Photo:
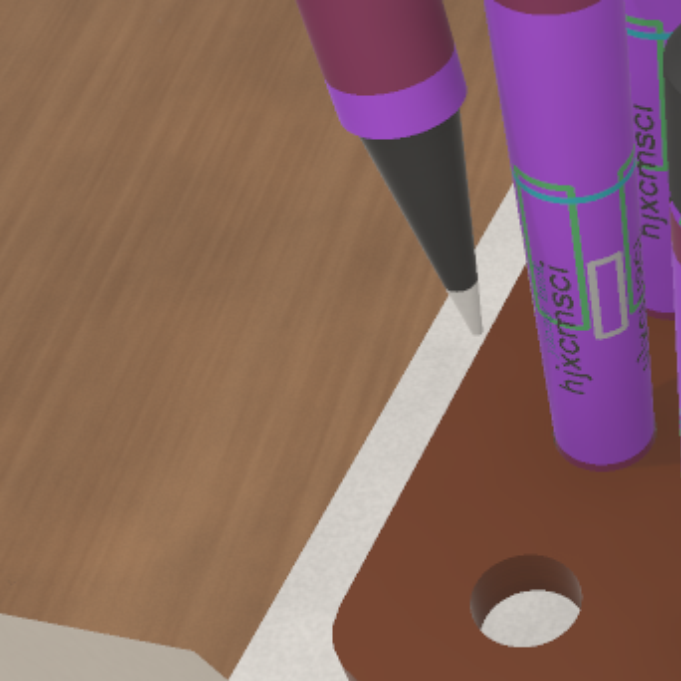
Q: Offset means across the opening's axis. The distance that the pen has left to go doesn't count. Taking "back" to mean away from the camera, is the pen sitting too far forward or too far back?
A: too far back

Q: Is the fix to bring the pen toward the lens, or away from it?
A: Toward the lens, 19.0 mm.

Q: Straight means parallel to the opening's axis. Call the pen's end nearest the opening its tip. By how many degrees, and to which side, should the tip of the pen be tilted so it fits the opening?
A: 5° to the left

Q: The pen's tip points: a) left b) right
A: b

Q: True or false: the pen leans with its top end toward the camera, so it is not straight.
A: False
